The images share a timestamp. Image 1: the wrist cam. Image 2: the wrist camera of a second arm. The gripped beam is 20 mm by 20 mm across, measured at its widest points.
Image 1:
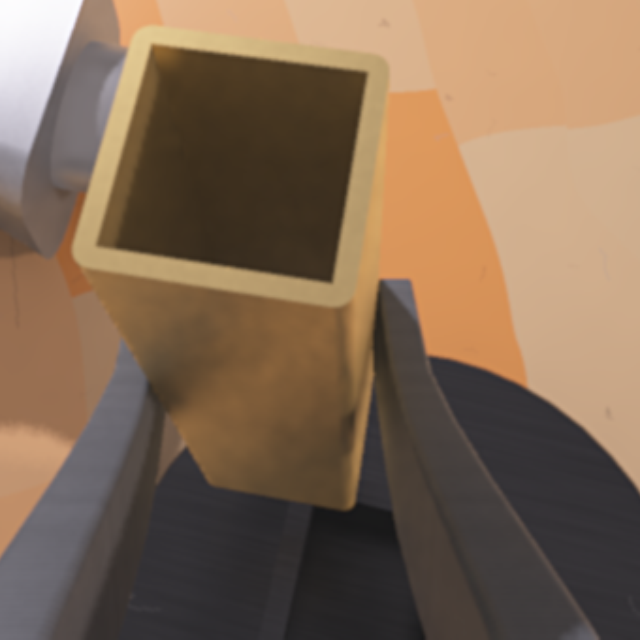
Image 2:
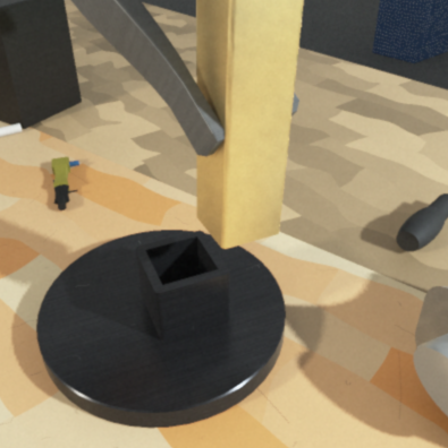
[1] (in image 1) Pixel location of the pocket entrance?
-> [368, 581]
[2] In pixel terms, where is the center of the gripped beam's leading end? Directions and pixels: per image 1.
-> [291, 421]
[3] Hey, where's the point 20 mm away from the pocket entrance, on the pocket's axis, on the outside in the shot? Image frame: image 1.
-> [377, 565]
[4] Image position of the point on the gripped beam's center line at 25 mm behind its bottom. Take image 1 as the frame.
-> [281, 372]
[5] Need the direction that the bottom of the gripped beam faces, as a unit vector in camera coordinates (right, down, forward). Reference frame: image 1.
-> [0.06, 0.49, 0.87]
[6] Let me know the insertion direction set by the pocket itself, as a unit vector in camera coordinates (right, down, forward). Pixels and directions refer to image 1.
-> [0.02, 0.48, 0.88]
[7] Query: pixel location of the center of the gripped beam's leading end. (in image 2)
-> [236, 224]
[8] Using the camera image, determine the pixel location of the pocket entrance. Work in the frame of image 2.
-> [180, 259]
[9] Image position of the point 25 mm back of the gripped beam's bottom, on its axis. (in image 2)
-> [240, 154]
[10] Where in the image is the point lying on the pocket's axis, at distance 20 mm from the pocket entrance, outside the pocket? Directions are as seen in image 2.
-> [177, 213]
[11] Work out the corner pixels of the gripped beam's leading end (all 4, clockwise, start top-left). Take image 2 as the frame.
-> [195, 215], [248, 201], [281, 233], [222, 249]
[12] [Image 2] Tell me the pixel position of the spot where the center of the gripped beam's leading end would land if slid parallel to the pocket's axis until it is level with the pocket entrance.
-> [236, 274]
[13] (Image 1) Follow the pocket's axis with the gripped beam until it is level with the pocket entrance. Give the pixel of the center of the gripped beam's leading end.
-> [292, 452]
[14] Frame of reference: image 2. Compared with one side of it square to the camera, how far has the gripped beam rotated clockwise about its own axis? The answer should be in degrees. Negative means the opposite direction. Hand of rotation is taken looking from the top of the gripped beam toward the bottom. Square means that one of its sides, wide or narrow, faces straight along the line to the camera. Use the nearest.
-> -30
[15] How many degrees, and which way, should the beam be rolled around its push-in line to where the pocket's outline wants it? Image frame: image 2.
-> 3° clockwise.
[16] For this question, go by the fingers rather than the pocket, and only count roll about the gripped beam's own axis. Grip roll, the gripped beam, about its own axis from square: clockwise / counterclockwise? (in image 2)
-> Clockwise
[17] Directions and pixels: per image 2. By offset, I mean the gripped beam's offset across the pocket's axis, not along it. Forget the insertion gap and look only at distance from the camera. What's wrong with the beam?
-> Too close to the camera.
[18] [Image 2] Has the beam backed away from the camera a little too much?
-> No
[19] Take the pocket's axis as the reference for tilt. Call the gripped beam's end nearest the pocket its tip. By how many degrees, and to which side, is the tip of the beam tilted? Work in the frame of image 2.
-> 2° to the left
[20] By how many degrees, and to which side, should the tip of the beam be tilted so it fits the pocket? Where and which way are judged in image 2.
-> 2° to the right
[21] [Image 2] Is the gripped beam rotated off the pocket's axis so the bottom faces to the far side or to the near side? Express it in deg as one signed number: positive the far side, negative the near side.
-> -1
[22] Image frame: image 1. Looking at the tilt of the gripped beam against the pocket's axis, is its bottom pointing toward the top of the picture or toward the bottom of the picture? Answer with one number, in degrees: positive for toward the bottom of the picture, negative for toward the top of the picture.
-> 0
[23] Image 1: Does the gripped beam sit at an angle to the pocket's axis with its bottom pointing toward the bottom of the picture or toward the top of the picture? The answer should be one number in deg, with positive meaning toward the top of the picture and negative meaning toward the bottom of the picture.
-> 0
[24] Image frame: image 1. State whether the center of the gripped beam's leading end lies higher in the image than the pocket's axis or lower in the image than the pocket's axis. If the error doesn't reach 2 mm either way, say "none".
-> Higher
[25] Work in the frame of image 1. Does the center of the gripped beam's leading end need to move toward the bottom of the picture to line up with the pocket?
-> Yes
